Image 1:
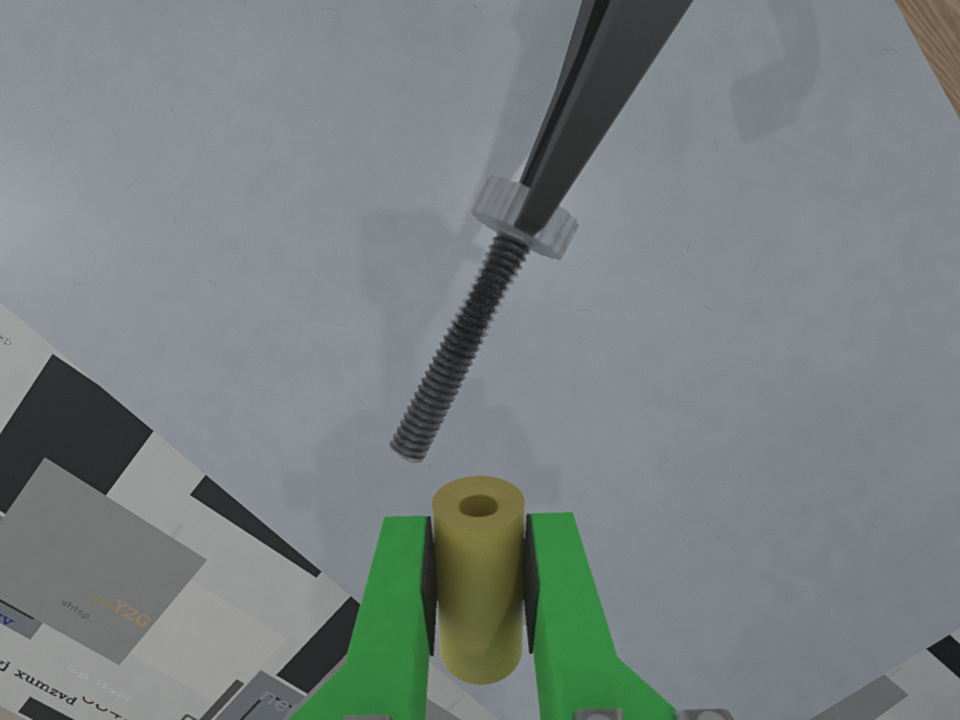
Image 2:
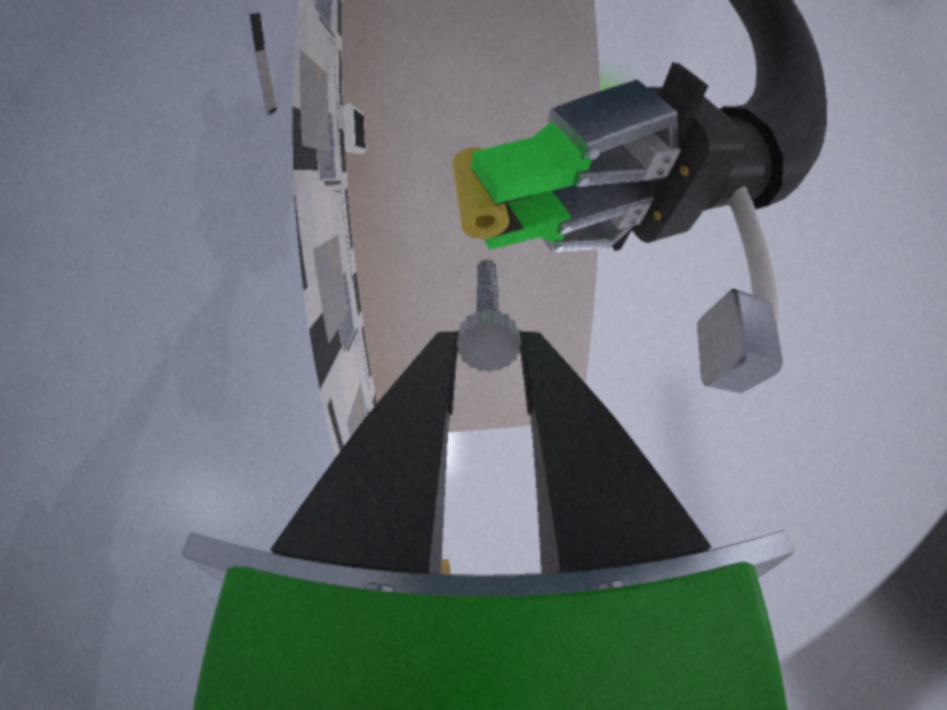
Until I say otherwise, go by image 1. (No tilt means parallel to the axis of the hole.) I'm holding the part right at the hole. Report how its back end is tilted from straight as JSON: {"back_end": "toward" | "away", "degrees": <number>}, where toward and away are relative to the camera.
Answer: {"back_end": "away", "degrees": 7}

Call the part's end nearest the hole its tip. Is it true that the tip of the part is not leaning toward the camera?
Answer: No

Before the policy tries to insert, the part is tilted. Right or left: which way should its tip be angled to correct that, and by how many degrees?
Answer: Right, 29 degrees

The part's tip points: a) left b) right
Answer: a

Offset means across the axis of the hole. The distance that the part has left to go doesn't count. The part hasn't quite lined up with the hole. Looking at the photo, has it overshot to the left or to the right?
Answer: It has overshot to the left.
